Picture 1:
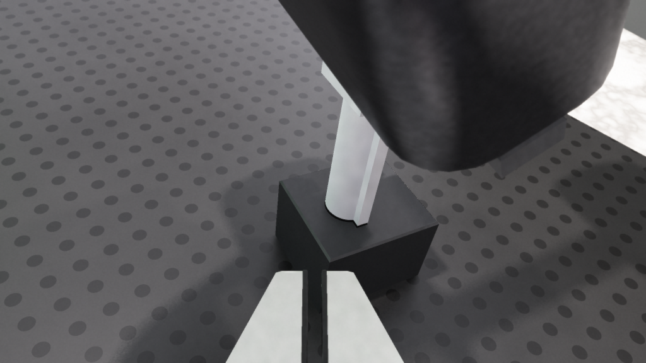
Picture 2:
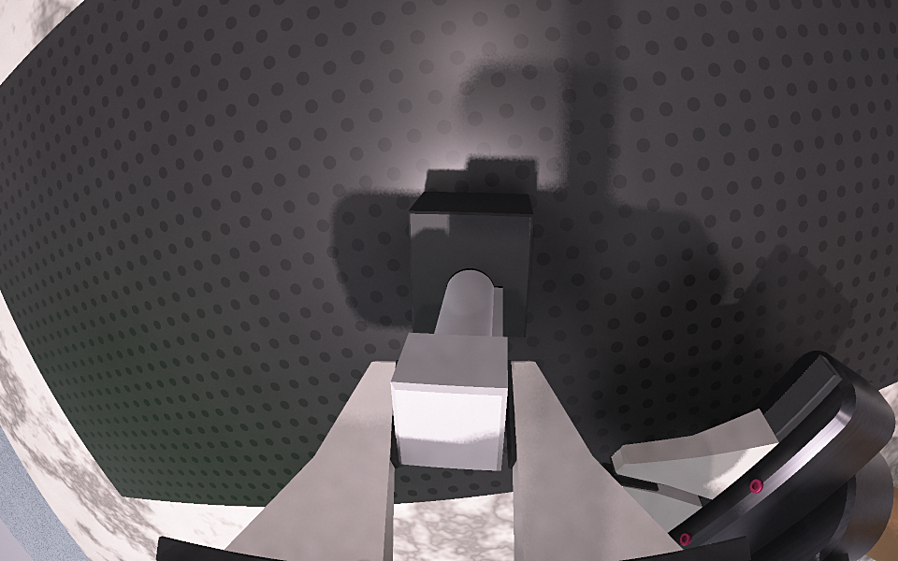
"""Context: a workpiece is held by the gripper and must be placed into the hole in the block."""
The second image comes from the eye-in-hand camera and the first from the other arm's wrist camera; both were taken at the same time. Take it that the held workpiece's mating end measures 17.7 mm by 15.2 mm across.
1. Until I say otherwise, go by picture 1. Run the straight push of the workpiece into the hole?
Yes. It's lined up and straight, so slide it straight in.
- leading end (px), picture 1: (347, 204)
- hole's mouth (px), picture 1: (347, 204)
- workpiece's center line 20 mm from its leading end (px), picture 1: (357, 160)
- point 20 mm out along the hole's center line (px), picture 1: (356, 160)
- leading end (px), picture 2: (470, 291)
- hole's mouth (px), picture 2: (470, 291)
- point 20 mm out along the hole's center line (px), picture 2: (465, 320)
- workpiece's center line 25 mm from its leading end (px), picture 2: (464, 329)
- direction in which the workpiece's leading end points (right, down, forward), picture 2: [0.10, -0.38, 0.92]
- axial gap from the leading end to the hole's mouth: 0.2 mm
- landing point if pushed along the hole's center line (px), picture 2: (470, 291)
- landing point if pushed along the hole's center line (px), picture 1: (347, 205)
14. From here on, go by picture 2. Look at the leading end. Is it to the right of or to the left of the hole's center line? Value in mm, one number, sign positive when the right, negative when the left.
0.1
